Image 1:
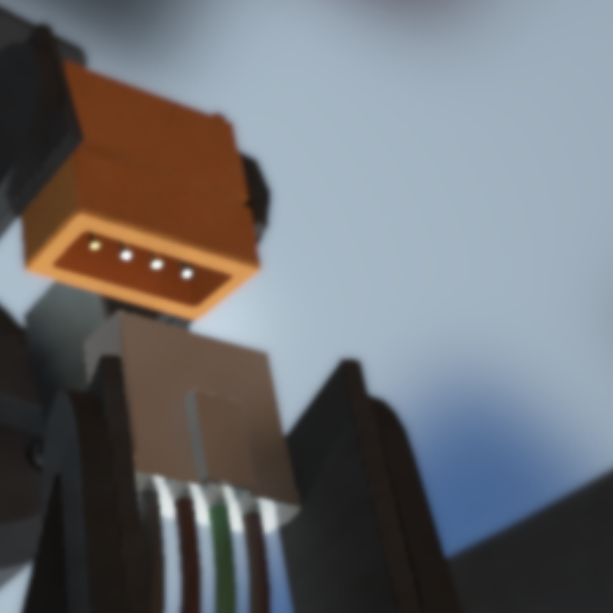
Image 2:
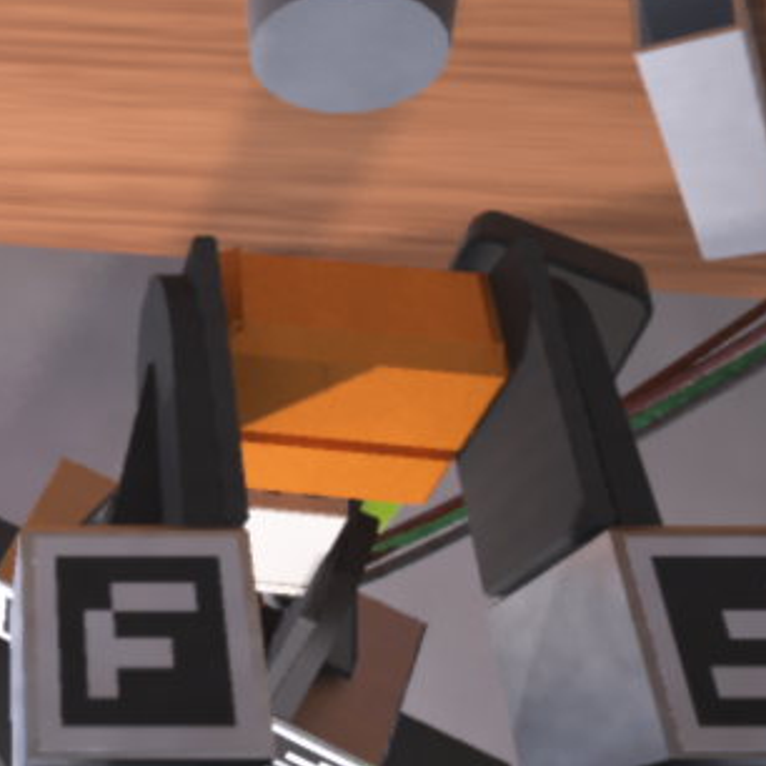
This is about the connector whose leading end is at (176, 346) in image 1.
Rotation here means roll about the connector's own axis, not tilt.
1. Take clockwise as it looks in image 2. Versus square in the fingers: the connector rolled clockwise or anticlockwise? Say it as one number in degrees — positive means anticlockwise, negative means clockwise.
22
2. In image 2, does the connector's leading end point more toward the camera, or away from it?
toward
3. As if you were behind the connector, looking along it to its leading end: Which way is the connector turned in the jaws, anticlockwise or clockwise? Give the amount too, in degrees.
clockwise, 22 deg
